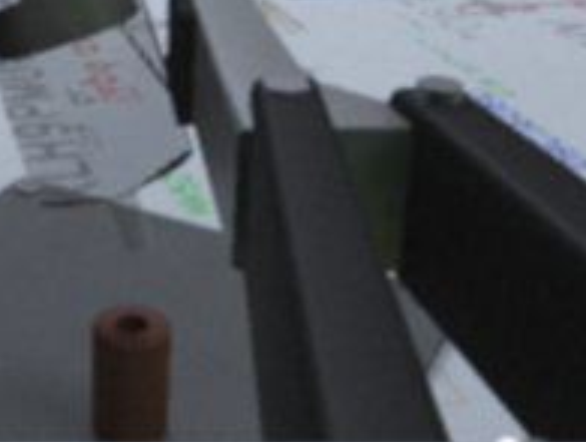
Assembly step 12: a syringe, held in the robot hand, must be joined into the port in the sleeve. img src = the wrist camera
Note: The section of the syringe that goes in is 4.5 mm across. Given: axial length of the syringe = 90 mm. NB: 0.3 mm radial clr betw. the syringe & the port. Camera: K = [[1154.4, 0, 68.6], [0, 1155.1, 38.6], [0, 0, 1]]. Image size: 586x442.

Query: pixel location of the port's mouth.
x=131, y=323
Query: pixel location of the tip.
x=139, y=246
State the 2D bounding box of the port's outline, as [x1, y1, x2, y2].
[114, 314, 148, 333]
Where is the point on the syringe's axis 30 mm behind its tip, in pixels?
x=73, y=51
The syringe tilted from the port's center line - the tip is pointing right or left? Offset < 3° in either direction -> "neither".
right
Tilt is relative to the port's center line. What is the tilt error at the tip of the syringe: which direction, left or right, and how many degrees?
Right, 19°
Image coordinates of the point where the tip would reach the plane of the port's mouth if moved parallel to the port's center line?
x=138, y=317
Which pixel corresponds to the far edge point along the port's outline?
x=132, y=314
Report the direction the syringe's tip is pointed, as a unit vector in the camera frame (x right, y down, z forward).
[0.32, 0.94, 0.12]
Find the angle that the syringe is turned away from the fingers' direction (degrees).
100°
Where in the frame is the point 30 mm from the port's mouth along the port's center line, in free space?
x=135, y=133
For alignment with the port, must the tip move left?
yes
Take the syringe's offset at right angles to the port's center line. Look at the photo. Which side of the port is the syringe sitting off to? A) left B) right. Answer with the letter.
B
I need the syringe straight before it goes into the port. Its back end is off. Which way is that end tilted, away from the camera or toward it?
Away from the camera.
